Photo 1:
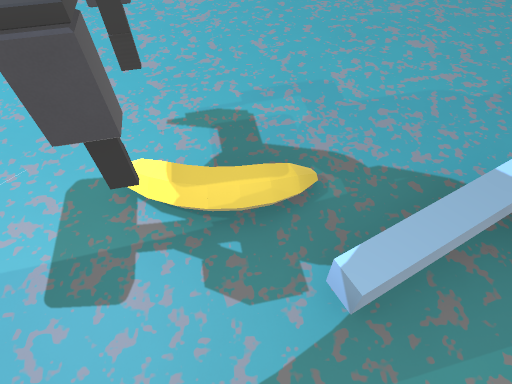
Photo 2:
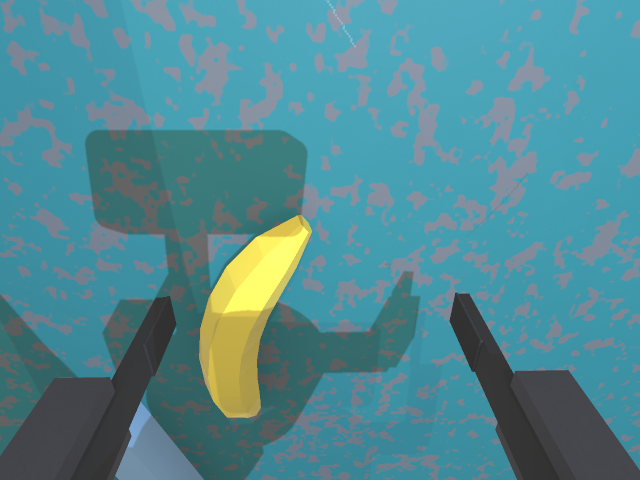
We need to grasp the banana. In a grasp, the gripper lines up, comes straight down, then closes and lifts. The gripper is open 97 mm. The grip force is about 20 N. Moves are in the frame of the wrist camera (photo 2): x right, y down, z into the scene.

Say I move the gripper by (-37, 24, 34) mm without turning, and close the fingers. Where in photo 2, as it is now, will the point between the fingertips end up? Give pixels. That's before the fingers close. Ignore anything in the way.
(228, 350)

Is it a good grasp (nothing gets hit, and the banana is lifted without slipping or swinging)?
No.

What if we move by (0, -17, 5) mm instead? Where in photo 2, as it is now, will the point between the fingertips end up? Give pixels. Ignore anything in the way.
(313, 258)
